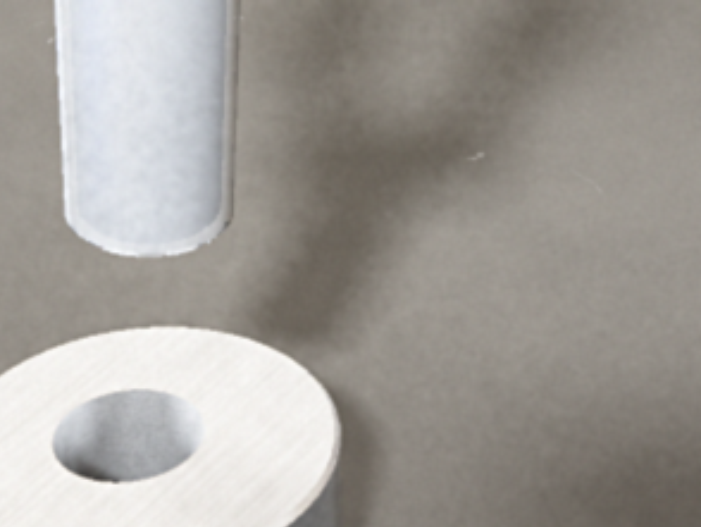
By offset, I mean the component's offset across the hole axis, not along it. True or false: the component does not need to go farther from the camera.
False

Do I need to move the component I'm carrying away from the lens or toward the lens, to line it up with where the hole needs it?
I need to move it away from the lens.

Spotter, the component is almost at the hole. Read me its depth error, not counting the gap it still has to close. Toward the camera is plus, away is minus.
+1.8 mm

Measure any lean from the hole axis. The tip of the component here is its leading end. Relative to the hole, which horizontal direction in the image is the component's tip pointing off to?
Left

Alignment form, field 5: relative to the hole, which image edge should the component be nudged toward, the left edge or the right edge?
Left edge

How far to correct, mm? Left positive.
6.6 mm
